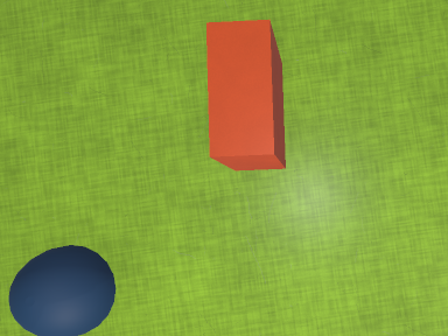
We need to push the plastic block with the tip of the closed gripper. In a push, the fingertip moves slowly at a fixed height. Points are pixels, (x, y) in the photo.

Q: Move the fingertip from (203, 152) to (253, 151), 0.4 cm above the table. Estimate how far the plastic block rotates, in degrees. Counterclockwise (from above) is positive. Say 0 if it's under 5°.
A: 22
